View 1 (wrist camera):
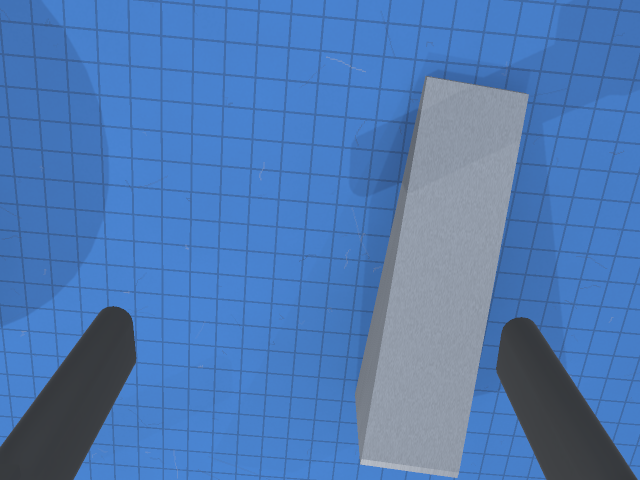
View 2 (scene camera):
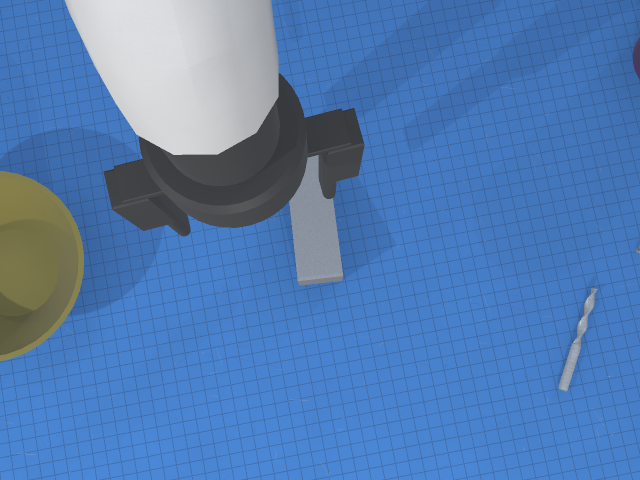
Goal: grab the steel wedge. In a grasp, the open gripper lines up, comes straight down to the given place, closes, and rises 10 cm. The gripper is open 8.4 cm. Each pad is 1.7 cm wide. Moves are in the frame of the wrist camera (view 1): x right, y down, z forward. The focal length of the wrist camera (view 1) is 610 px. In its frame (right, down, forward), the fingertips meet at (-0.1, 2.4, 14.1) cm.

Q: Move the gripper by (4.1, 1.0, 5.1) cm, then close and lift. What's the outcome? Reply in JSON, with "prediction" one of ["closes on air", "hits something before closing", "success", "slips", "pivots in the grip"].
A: {"prediction": "success"}

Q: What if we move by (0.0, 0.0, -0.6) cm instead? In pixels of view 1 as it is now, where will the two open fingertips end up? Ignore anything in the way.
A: (127, 343) and (505, 353)

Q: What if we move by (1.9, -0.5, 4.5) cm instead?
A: (241, 298) and (517, 305)

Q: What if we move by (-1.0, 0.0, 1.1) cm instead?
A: (110, 331) and (446, 340)

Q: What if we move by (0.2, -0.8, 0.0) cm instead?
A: (142, 304) and (505, 314)

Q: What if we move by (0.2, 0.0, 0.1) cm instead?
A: (142, 338) and (504, 348)

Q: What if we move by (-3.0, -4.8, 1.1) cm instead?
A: (26, 139) and (363, 148)
